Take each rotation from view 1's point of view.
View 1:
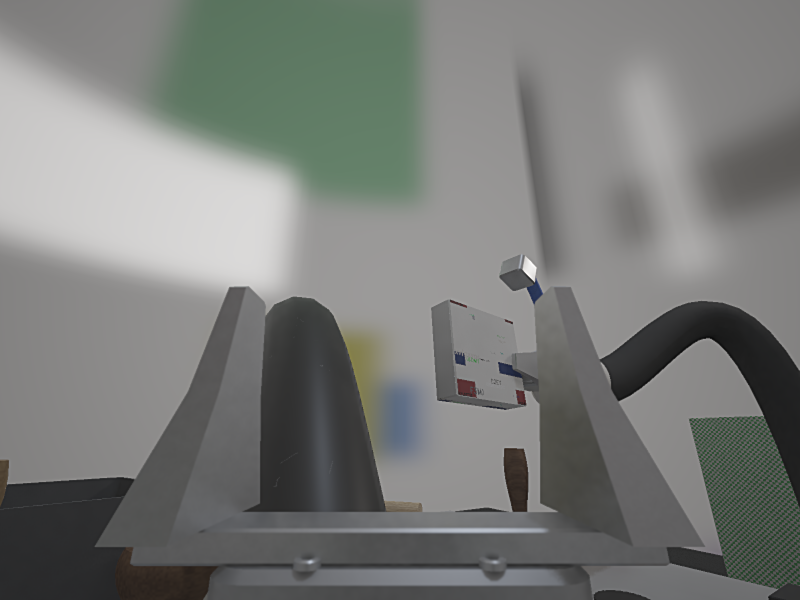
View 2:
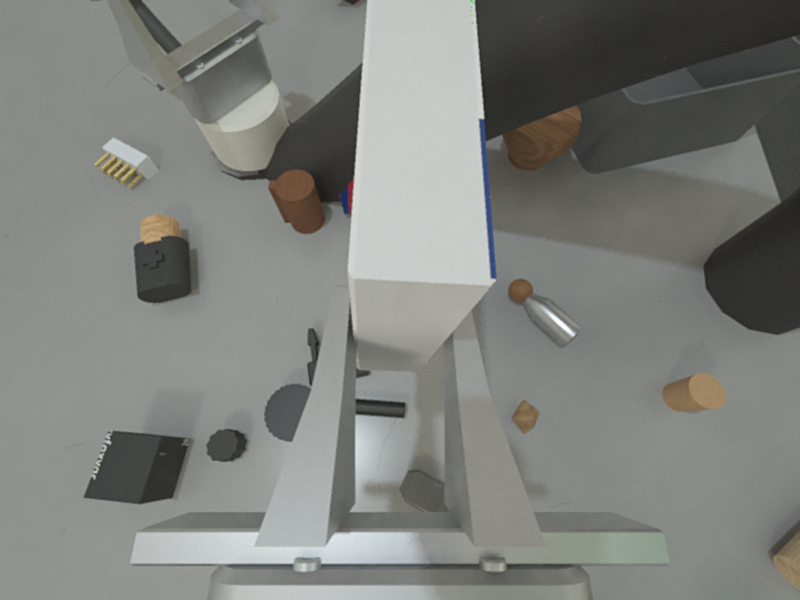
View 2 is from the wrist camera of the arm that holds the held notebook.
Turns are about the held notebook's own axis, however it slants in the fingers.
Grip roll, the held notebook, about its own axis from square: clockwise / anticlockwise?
Anticlockwise
